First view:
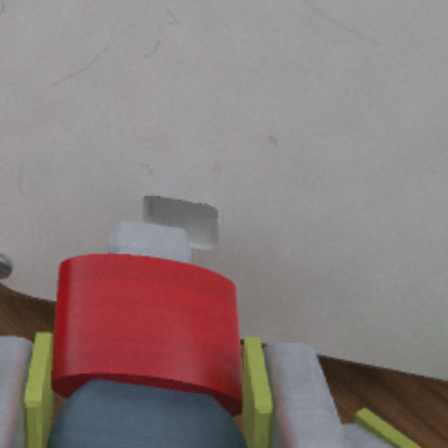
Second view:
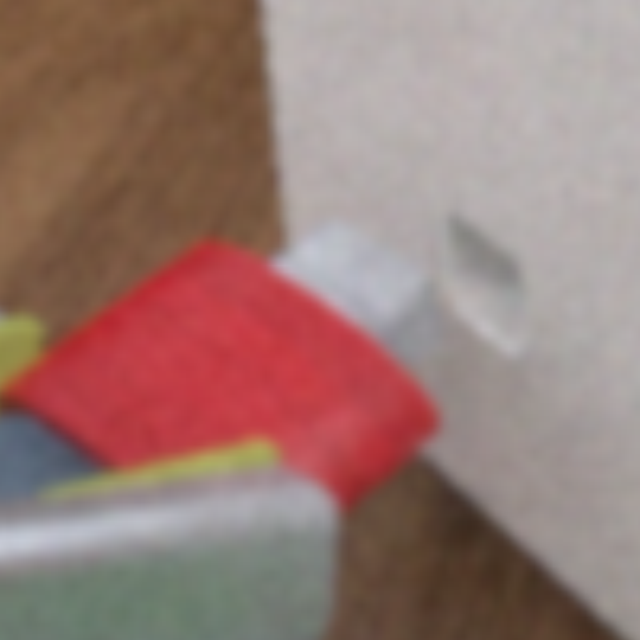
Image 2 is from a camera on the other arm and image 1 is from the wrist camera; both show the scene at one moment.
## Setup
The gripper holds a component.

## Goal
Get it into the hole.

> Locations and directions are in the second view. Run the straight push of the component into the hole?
No. Tilt the component's rear end 19 degrees toward the top of the picture and 3 degrees further from the camera, pivoting on its tip. Roll it 12 degrees anticlockwise, as seen from its rear end. Move the component 2 mm toward the bottom of the picture and 3 mm nearer to the camera. Then push it straight in.

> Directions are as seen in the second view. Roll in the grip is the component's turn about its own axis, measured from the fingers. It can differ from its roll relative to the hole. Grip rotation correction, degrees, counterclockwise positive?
+13°

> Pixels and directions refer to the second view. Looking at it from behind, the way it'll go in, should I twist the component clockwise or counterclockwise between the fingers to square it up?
counterclockwise
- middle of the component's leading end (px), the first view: (148, 238)
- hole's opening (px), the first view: (178, 222)
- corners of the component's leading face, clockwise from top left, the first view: (117, 218), (189, 229), (177, 257), (107, 247)
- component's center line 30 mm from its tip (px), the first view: (148, 439)
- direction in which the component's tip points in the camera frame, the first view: [0.06, -0.70, 0.71]
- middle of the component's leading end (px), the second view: (387, 279)
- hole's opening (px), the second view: (482, 284)
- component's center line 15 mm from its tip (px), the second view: (222, 408)
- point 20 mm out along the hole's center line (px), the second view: (216, 371)
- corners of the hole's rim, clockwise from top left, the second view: (441, 208), (521, 268), (525, 362), (447, 299)
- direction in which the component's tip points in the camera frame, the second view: [0.62, -0.55, 0.56]
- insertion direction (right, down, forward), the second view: [0.79, -0.26, 0.56]
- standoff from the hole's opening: 6 mm
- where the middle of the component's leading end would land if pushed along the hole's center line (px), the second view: (458, 257)
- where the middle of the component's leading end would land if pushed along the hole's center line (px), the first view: (156, 214)

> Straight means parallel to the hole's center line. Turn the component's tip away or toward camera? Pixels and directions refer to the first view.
away

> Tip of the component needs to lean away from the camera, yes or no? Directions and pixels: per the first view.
Yes
